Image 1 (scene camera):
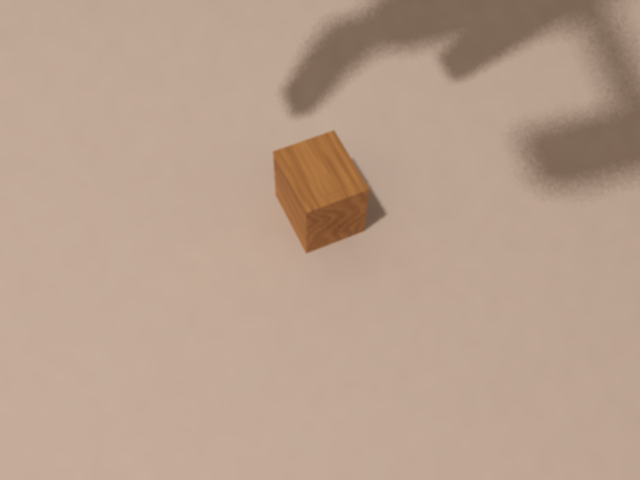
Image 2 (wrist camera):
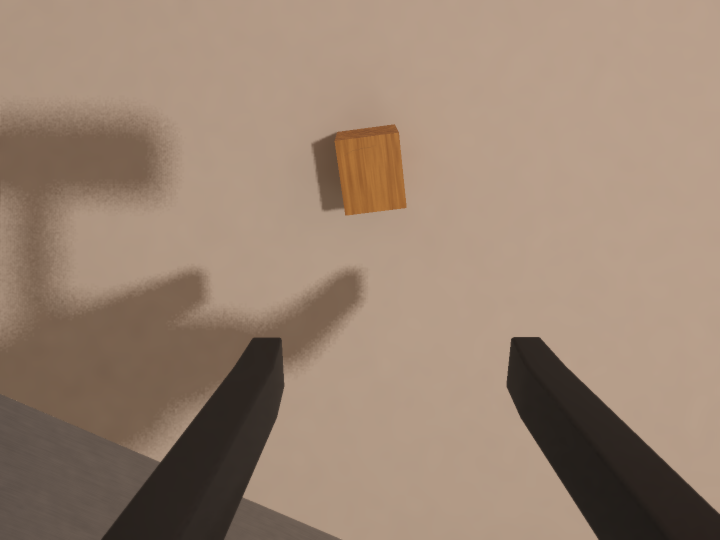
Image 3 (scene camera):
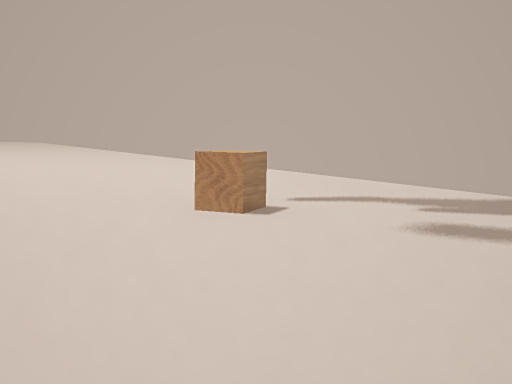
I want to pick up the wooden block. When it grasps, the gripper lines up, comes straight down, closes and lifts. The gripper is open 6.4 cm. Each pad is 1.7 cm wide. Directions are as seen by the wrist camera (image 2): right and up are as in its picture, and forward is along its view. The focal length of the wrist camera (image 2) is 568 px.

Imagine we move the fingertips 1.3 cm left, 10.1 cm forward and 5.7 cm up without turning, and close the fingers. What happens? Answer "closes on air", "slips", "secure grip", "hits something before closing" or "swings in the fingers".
secure grip

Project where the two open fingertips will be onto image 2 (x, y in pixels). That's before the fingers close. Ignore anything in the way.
(284, 204) and (422, 204)

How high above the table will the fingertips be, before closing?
1.4 cm

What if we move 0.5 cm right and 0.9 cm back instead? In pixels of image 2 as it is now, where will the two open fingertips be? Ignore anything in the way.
(298, 368) and (536, 368)

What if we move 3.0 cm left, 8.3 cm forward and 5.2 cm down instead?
(238, 453) and (387, 453)
